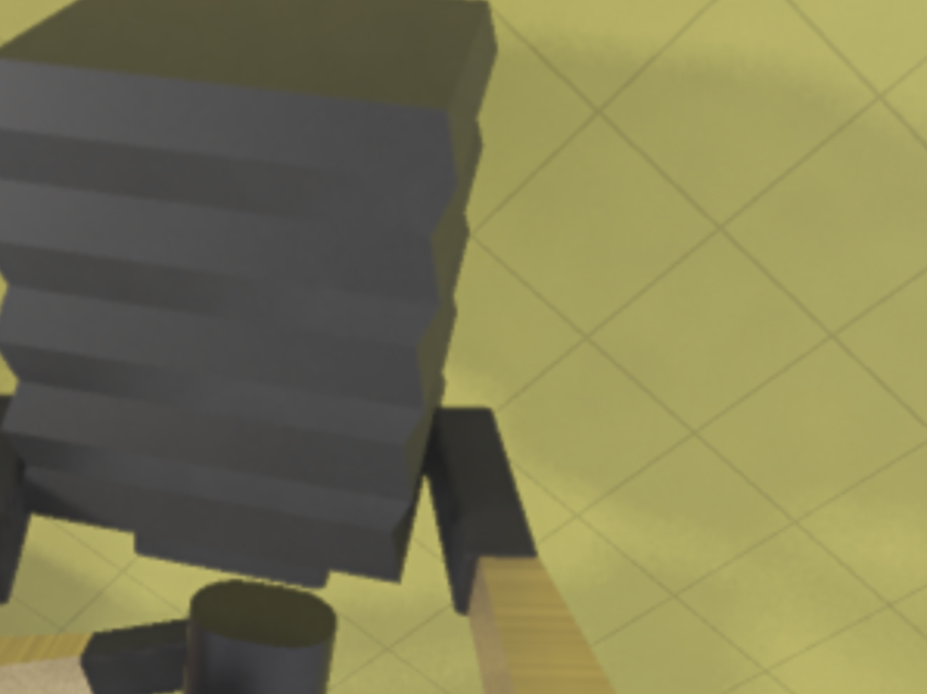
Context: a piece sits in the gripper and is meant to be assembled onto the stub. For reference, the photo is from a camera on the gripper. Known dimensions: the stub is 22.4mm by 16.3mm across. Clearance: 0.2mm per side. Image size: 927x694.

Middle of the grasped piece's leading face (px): [246, 527]
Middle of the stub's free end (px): [263, 612]
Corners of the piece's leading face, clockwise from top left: [177, 469], [353, 501], [324, 593], [130, 555]
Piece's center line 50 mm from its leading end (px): [257, 194]
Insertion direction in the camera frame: [-0.10, 0.88, 0.46]
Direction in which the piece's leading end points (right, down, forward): [-0.04, 0.80, 0.60]
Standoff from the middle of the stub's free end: 13.3 mm
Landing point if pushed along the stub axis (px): [238, 604]
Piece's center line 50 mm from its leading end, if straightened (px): [283, 177]
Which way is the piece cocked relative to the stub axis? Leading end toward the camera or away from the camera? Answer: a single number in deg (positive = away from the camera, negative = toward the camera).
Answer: +9
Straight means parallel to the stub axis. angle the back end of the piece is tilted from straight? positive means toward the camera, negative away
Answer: +9°
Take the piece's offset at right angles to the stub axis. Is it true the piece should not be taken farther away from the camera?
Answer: Yes
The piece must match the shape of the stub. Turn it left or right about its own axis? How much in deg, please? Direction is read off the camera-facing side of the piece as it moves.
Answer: Right, 4 degrees
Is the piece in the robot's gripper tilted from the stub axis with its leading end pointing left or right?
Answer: Right
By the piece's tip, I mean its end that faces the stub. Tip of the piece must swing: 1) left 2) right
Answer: 1
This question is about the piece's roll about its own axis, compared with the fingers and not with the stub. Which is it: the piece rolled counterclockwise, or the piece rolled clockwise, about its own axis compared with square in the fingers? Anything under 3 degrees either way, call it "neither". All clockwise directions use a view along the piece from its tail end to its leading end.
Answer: Clockwise
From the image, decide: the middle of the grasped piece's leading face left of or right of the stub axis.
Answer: Left
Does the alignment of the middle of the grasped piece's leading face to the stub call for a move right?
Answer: Yes
